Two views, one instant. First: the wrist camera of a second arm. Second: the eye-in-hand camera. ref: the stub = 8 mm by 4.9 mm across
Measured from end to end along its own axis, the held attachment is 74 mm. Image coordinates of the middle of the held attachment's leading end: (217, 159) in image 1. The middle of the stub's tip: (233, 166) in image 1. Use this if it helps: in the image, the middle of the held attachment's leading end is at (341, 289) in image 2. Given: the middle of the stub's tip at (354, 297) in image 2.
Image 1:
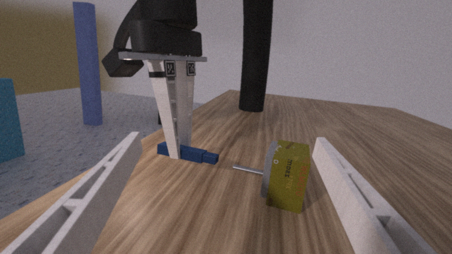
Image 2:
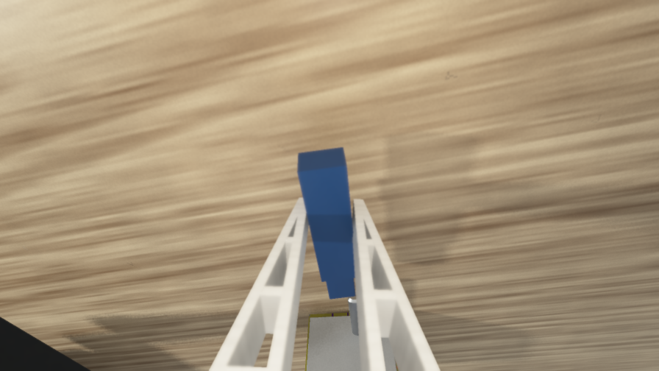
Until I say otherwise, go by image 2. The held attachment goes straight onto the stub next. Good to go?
No. Twist the held attachment 4° clockwise, as seen from its rear end. Shift the held attachment 6 mm right and 6 mm away from the camera. Then push it straight on.

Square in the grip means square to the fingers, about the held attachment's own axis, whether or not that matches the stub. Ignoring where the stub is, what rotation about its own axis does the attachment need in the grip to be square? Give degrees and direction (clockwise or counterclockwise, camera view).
5° clockwise

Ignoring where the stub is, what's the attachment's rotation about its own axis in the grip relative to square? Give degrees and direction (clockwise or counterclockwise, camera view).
5° counterclockwise

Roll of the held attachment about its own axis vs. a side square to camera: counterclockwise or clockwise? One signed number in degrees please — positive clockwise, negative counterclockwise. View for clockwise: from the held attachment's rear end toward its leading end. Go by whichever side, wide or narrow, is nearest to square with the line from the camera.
3
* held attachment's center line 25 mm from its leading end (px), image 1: (197, 155)
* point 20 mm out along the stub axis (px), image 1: (216, 162)
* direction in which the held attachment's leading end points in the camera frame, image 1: [0.95, 0.17, -0.27]
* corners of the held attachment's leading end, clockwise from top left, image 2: (328, 282), (353, 279), (356, 296), (329, 299)
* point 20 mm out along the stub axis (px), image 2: (352, 274)
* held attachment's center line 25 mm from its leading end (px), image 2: (336, 255)
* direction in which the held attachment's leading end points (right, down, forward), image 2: [0.12, 0.79, 0.61]
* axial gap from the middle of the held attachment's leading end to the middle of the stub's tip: 18 mm
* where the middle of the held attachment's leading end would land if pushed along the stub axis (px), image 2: (345, 309)
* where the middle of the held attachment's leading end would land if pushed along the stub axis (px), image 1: (232, 162)
